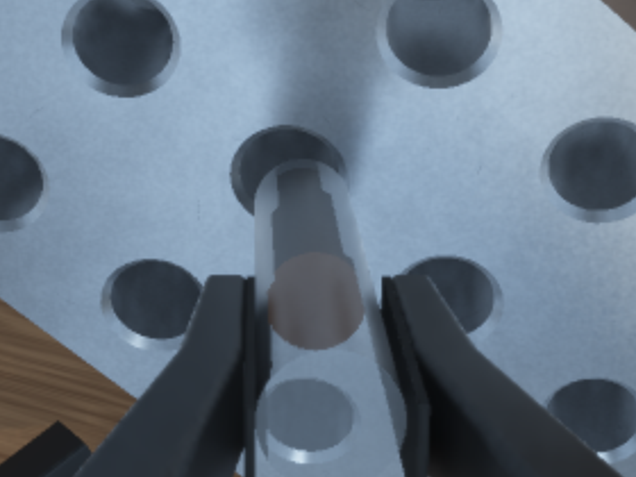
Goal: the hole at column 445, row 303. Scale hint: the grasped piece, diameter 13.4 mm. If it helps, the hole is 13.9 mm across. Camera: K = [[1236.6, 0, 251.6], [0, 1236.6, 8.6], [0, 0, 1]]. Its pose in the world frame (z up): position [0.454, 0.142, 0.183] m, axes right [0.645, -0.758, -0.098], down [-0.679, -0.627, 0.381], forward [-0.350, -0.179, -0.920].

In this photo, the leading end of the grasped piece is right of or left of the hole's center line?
left
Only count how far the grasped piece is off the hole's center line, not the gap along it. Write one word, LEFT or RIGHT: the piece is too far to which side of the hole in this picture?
LEFT
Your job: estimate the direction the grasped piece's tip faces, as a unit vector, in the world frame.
[-0.24, -0.08, -0.97]
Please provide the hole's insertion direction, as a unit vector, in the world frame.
[0.00, 0.00, -1.00]
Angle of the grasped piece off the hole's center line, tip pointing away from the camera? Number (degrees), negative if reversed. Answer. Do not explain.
+14
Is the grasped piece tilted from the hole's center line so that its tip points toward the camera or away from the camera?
away
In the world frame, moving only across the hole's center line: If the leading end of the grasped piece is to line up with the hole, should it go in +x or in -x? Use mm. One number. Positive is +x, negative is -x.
+1
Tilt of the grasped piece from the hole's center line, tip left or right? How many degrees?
left, 6°
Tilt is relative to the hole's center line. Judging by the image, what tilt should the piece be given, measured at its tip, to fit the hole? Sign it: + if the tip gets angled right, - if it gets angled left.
6°
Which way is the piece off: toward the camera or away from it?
Toward the camera, 17 mm.
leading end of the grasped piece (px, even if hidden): (302, 203)
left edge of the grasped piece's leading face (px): (259, 203)
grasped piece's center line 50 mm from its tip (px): (322, 357)
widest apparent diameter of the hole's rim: 98 px
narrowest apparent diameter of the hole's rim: 80 px
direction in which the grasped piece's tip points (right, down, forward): [0.00, -0.15, 0.99]
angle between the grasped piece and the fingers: 0°
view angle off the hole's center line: 36°
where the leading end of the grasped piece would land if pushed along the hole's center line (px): (303, 197)
